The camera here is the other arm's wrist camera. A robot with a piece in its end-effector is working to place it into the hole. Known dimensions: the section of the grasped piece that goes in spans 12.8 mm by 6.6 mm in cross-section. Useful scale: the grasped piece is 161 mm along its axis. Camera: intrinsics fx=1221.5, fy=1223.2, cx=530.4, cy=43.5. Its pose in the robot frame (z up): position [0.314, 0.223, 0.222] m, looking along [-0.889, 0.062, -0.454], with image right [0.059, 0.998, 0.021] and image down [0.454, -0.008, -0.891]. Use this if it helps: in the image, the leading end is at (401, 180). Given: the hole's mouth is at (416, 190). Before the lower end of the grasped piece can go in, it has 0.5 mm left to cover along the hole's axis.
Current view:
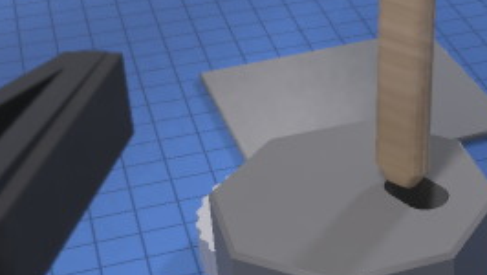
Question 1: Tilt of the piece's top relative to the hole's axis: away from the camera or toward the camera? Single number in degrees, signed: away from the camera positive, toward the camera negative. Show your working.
If it were straight, the piece would be seen about 57° from end-on
It's seen about 59° from end-on
Its top leans 59 - 57 = 2° away from the camera, so its leading end points toward the camera
=> 2
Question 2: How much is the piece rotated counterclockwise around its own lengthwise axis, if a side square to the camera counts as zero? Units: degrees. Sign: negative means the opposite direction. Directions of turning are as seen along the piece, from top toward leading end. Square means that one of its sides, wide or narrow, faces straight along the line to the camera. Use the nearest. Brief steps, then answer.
Across its leading end, its midline runs from (387, 174) to (415, 185)
Square to the camera, that would run from (383, 179) to (419, 180)
So it's rolled about 36° clockwise
=> -36
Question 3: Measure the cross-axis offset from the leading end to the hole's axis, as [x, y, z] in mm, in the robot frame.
[3.4, 3.3, 0.0]
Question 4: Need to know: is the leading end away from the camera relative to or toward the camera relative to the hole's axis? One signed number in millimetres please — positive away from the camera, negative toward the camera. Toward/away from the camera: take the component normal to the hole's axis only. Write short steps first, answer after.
Leading end at (401, 180), hole at (416, 190)
Gap along the axis ≈ 0.5 mm
Pushed straight in, it lands at (401, 182)
Its miss has a component of 9.1 px away from the camera
Scale that way ≈ 2.55 px/mm
Offset = 9.1 / 2.55 = 3.6 mm
=> 3.6
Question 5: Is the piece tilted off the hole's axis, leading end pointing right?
No
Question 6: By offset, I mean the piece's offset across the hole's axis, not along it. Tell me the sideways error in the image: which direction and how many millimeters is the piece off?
Left, 3.2 mm
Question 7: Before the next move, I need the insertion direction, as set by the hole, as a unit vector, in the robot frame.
[0.00, 0.00, -1.00]
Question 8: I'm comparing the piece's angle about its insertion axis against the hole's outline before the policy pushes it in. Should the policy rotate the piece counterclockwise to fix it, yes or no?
No.
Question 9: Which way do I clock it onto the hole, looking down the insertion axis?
Clockwise
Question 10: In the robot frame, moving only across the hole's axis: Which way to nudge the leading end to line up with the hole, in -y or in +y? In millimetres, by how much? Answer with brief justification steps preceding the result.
Move right ≈ 3.2 mm, along [-0.05, 1.00, 0.00]
Move away from the camera ≈ -3.6 mm, along [-1.00, -0.05, 0.00]
y: 3.2 × 1.0 + -3.6 × -0.05 = 3.4 mm
=> +y, 3.4 mm
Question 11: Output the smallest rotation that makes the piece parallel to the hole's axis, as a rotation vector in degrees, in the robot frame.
[3, 3, 0]
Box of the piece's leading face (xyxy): [385, 173, 417, 187]
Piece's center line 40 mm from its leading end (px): (406, 11)
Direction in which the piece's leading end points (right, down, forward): [-0.07, 0.91, 0.41]
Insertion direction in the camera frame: [-0.02, 0.89, 0.45]
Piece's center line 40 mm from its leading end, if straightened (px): (396, 15)
